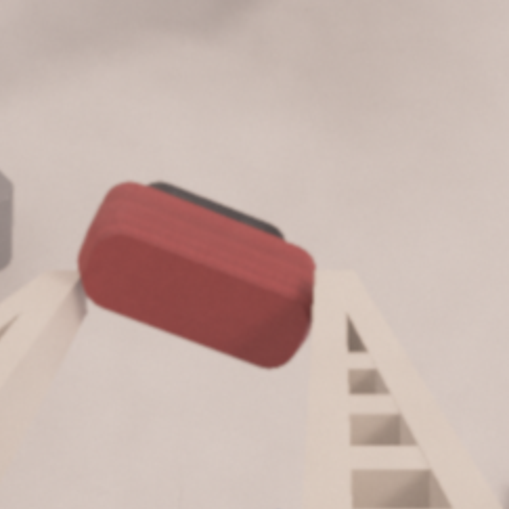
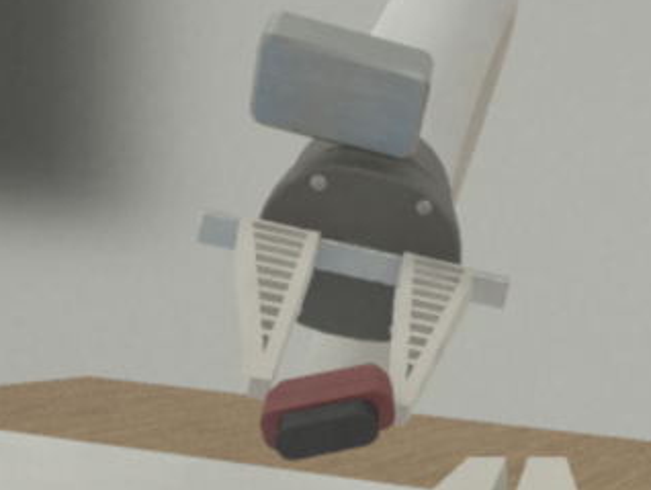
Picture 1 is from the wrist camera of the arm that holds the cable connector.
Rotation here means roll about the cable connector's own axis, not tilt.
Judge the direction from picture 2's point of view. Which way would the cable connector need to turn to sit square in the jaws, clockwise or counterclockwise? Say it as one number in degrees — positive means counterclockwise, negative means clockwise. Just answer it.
-24

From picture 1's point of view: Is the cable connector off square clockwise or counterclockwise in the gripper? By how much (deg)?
24° clockwise

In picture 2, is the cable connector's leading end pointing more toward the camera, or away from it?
toward
